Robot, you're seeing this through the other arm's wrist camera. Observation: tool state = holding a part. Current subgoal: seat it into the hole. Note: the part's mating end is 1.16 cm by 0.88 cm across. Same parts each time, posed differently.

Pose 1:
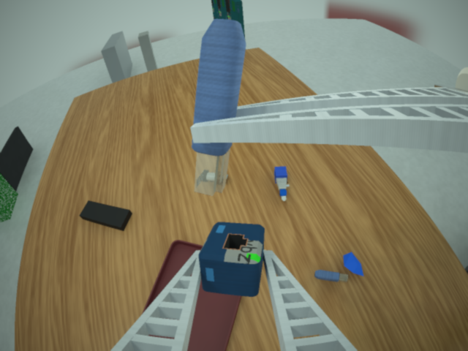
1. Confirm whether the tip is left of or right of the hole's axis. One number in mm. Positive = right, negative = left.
-9.1
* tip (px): (208, 186)
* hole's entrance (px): (233, 241)
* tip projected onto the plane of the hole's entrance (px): (213, 257)
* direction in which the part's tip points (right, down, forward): [-0.13, 0.88, 0.46]

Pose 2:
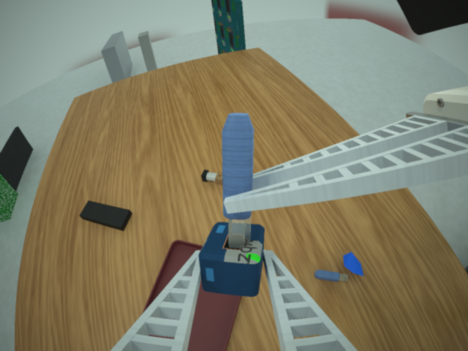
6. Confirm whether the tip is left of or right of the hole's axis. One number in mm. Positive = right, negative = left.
+1.7
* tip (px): (237, 241)
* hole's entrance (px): (233, 241)
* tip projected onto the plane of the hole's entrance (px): (237, 241)
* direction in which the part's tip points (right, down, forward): [0.00, 0.94, 0.33]

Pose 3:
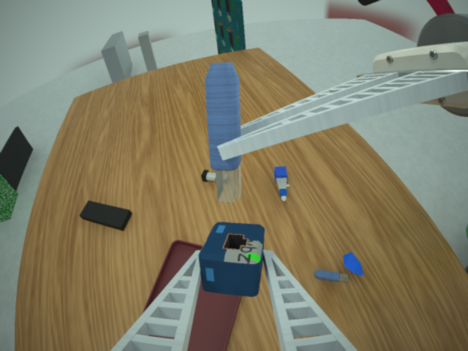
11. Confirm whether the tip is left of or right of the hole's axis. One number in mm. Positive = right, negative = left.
-2.1
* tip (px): (228, 196)
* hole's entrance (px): (233, 241)
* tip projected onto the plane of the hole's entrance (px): (229, 235)
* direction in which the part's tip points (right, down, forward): [0.03, 0.91, 0.41]

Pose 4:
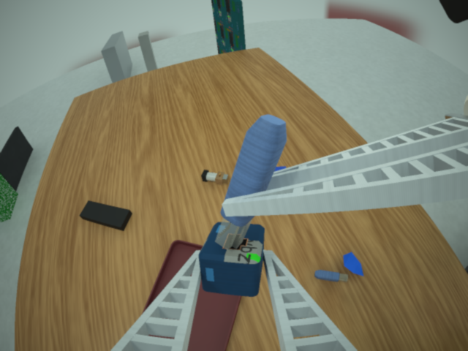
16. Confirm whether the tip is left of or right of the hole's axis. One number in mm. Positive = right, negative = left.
-2.4
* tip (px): (228, 239)
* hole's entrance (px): (233, 241)
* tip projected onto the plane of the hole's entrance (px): (228, 245)
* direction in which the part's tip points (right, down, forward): [-0.27, 0.82, 0.50]

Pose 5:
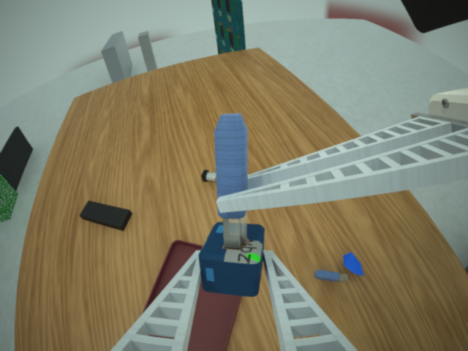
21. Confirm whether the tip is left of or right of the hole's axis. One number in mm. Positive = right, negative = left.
0.0
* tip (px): (233, 241)
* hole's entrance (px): (233, 241)
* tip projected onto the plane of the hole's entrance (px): (233, 241)
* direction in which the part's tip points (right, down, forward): [0.02, 0.95, 0.30]

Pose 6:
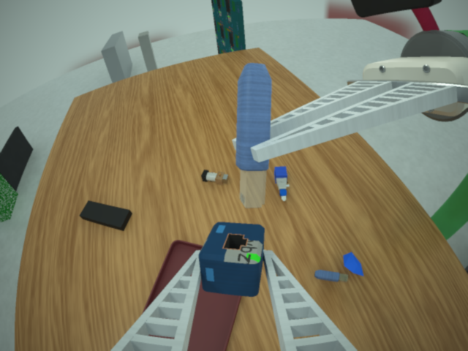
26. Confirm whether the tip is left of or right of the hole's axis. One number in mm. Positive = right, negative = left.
+7.1
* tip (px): (250, 203)
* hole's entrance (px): (233, 241)
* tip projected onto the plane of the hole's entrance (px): (249, 242)
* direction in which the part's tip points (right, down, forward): [-0.02, 0.97, 0.22]

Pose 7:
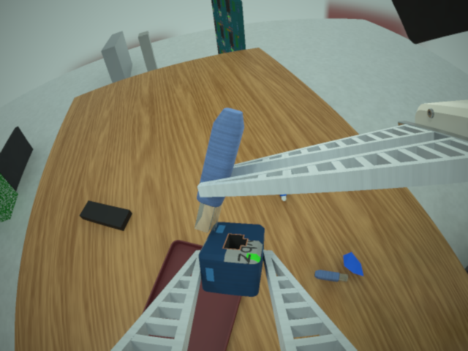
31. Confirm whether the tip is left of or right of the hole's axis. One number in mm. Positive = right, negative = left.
-13.2
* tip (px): (204, 224)
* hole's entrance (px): (233, 241)
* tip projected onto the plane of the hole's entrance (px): (205, 231)
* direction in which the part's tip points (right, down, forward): [-0.25, 0.89, 0.38]

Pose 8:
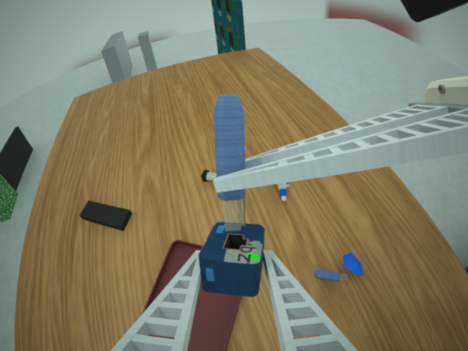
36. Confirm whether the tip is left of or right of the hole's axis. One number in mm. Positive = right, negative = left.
-0.6
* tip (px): (232, 224)
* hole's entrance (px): (233, 241)
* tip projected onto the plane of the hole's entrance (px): (232, 238)
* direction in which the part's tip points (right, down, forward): [0.03, 0.94, 0.34]
